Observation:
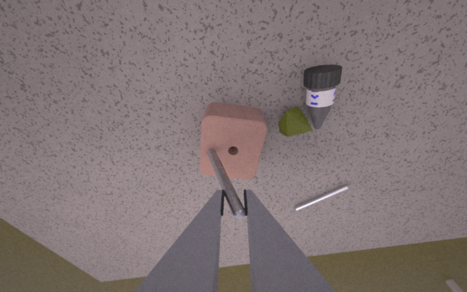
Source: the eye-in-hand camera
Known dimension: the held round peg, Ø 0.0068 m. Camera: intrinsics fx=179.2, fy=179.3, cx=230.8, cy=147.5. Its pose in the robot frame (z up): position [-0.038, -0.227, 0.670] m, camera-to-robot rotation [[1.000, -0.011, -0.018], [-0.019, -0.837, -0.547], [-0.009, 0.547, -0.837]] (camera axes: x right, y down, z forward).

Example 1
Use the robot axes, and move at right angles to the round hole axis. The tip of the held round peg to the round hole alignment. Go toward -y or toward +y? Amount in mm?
-y, 1.3 mm

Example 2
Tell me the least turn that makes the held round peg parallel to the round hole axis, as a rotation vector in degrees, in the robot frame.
[1, -19, 0]

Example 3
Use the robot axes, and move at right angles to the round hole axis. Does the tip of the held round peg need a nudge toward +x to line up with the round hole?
Yes

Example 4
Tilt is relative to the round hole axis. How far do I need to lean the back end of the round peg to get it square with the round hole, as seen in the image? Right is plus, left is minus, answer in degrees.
-19°

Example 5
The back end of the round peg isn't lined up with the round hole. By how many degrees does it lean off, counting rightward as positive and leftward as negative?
+19°

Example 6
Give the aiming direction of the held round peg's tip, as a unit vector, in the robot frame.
[-0.33, -0.02, -0.94]

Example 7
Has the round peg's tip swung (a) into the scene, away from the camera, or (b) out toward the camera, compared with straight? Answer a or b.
a
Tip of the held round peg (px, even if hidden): (210, 151)
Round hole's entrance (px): (233, 150)
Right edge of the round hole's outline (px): (238, 151)
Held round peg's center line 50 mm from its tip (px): (231, 196)
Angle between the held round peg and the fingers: 20°
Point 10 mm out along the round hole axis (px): (233, 158)
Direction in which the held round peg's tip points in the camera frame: [-0.32, -0.49, 0.81]
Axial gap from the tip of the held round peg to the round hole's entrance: 2.3 mm
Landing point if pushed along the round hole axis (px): (211, 149)
